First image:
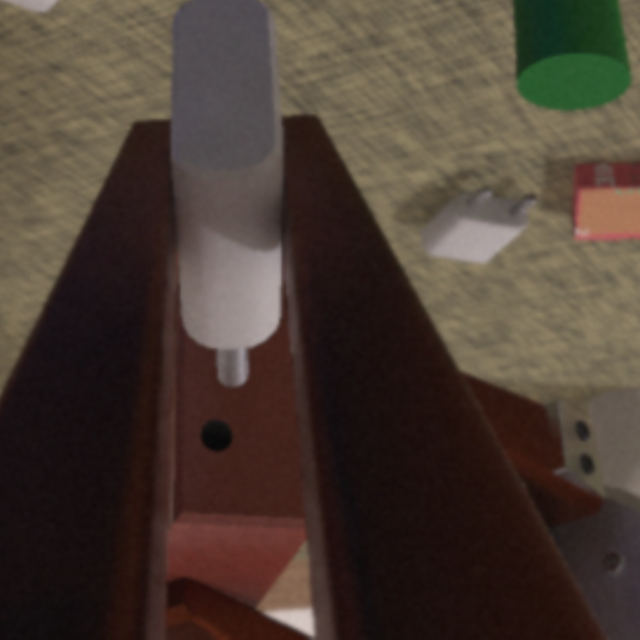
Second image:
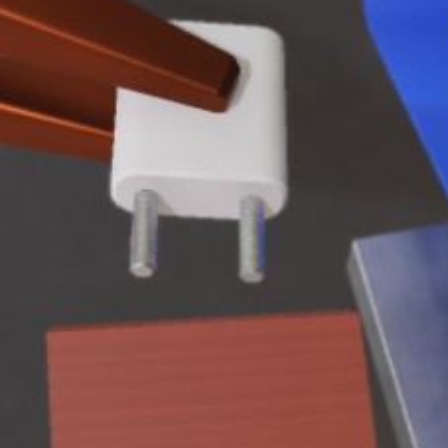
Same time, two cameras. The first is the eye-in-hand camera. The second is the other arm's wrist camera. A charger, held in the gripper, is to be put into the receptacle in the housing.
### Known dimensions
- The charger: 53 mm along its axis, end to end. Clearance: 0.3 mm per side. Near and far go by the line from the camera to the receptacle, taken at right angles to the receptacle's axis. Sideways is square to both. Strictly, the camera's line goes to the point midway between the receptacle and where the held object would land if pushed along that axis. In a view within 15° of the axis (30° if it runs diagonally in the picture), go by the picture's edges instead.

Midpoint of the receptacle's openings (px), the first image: (216, 375)
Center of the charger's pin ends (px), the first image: (231, 318)
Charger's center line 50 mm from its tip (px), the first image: (225, 93)
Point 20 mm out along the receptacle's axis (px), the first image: (244, 315)
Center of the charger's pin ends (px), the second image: (197, 274)
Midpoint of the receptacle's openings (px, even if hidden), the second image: (183, 342)
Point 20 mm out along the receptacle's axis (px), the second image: (174, 231)
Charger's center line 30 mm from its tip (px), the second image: (200, 137)
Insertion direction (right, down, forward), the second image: [0.09, 0.96, -0.28]
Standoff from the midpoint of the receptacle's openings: 12.0 mm
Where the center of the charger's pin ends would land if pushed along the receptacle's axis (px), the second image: (203, 341)
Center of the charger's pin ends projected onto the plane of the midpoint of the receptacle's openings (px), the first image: (215, 353)
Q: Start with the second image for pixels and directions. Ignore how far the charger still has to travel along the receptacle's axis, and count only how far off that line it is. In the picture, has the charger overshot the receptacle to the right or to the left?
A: It has overshot to the right.
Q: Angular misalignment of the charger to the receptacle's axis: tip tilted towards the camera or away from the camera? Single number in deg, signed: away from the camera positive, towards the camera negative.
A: -13.7
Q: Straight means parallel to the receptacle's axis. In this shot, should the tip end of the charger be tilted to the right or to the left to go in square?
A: It should be tilted to the right.
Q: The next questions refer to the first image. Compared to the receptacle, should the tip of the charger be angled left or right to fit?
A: Left.
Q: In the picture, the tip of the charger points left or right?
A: right
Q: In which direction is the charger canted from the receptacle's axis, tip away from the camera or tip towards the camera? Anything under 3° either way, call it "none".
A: none
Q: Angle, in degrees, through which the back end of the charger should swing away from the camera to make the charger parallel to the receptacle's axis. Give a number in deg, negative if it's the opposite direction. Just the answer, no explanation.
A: -0.8
